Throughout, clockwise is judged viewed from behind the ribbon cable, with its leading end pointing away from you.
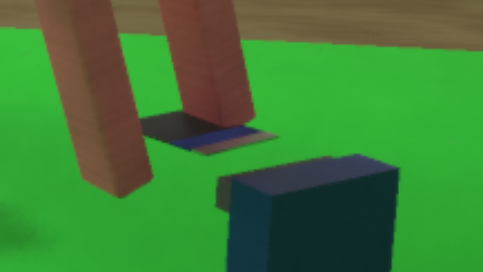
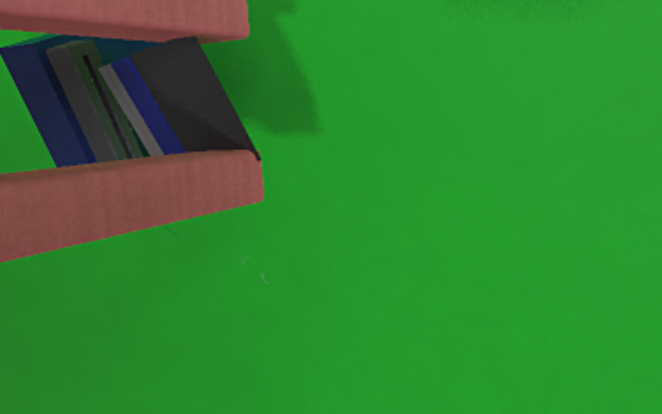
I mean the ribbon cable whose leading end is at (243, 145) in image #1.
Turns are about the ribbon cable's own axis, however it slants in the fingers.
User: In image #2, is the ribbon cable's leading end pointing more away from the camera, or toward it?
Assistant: away

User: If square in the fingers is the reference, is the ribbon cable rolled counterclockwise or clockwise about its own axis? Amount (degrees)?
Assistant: counterclockwise, 21°
